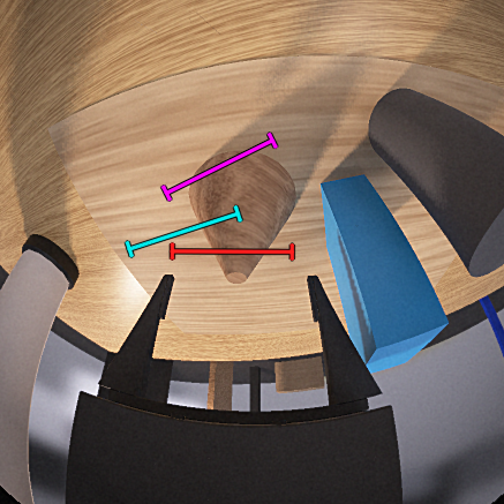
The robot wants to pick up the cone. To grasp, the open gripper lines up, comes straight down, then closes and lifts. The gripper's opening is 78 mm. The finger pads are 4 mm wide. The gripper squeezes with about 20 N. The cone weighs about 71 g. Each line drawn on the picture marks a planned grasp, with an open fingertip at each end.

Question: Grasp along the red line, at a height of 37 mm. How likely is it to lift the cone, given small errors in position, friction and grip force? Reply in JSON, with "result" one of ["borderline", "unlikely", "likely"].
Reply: {"result": "unlikely"}
